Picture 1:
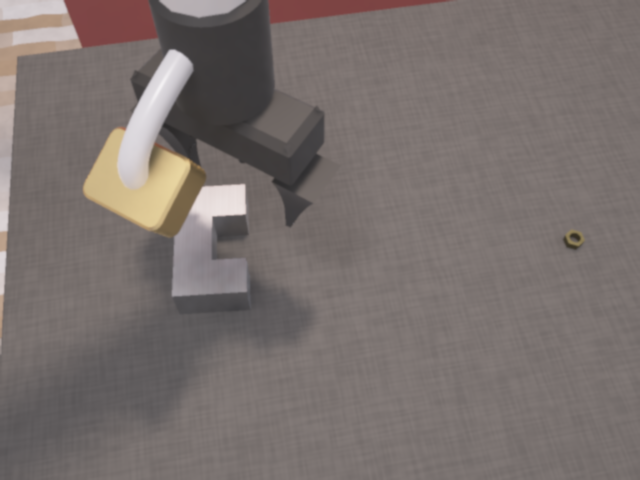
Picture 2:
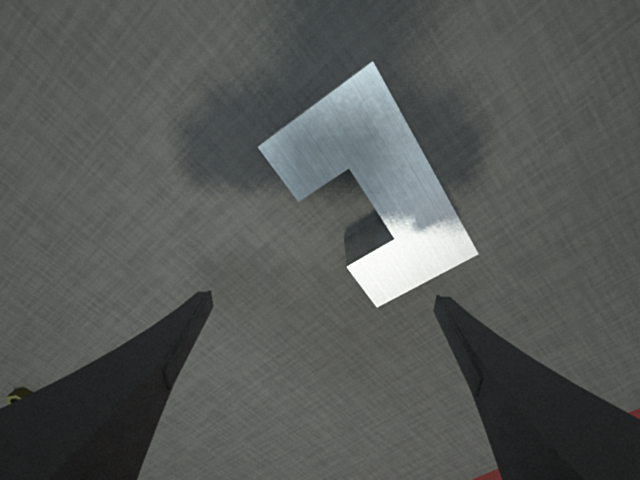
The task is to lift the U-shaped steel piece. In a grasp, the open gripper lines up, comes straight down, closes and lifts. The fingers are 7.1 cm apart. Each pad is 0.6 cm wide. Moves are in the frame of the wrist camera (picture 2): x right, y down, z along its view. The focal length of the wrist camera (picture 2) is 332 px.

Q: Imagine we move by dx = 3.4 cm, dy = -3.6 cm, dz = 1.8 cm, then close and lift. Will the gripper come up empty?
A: Yes.

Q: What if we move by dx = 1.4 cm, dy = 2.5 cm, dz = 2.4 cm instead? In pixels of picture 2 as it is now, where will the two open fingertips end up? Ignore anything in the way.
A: [268, 350] and [450, 354]

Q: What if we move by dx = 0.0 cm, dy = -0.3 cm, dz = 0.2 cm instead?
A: [215, 287] and [431, 291]
